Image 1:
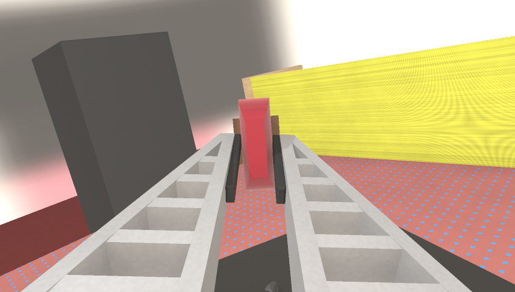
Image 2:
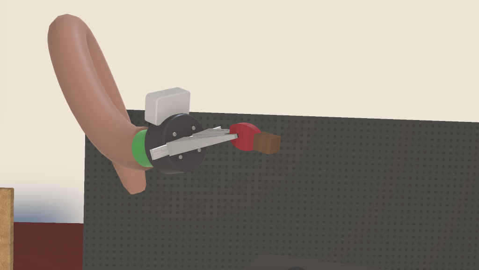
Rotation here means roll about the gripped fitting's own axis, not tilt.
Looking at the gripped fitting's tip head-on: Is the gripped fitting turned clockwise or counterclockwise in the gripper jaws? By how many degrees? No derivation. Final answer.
6° clockwise
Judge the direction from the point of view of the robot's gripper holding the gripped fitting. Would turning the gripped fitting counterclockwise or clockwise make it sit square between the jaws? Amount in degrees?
6° clockwise
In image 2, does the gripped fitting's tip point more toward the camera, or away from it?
toward
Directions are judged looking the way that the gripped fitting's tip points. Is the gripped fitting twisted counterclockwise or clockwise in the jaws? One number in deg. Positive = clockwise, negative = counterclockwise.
-6
